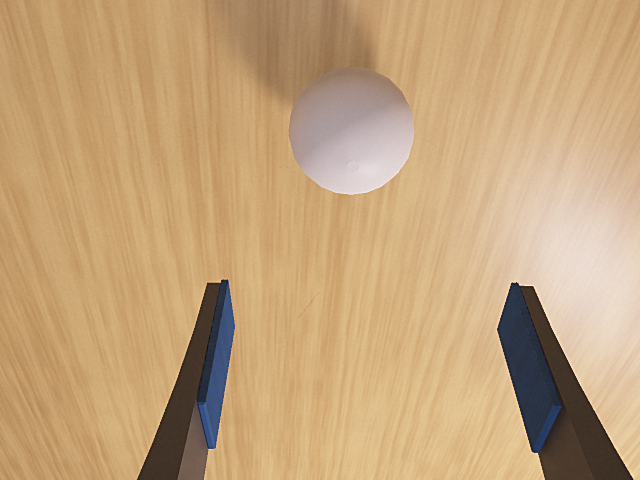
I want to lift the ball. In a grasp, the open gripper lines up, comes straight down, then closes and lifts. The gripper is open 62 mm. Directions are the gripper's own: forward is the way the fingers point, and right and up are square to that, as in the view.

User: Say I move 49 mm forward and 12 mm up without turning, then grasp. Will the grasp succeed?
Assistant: No

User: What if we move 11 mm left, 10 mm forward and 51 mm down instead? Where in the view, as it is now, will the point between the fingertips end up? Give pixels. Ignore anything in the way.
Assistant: (318, 394)

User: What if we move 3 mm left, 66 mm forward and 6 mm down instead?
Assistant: (347, 164)

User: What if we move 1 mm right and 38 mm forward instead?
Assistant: (364, 203)

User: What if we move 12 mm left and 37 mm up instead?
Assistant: (315, 168)

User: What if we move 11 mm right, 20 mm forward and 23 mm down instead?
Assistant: (397, 307)

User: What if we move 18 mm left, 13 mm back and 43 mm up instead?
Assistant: (276, 181)

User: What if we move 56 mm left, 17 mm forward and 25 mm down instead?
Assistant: (161, 318)
